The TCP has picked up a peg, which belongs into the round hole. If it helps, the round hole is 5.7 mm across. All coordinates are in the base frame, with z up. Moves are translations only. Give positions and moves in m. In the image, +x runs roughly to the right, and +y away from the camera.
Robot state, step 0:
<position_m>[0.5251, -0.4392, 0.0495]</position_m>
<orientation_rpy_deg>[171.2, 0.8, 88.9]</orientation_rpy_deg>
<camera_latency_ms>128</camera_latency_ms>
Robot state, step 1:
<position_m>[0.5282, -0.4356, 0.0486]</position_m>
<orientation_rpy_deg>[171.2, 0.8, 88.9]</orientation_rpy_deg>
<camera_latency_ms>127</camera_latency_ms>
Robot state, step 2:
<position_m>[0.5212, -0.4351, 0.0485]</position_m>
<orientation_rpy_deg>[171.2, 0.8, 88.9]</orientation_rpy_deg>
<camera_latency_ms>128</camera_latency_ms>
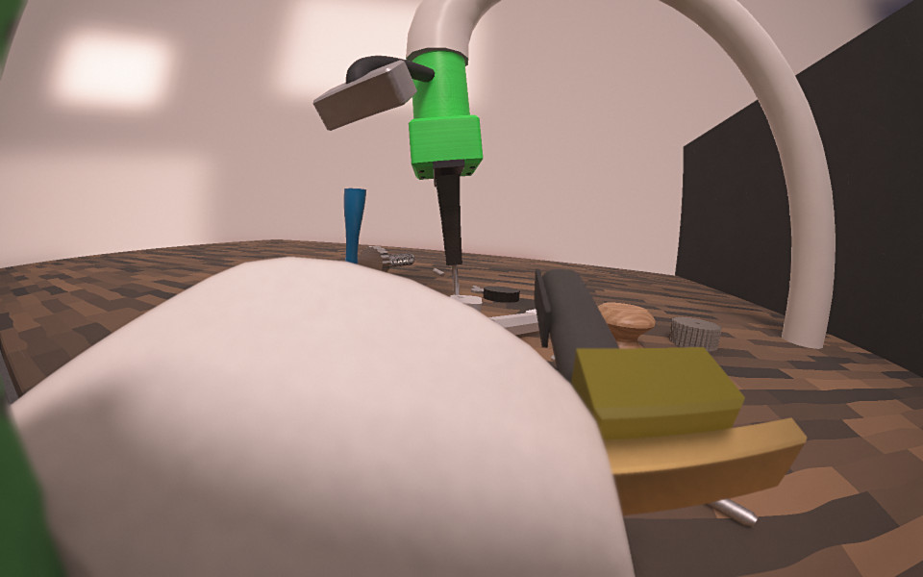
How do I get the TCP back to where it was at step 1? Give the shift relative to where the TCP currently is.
[0.0070, -0.0005, 0.0001]
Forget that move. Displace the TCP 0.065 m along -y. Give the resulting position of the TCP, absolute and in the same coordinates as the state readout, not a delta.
[0.5212, -0.5001, 0.0485]
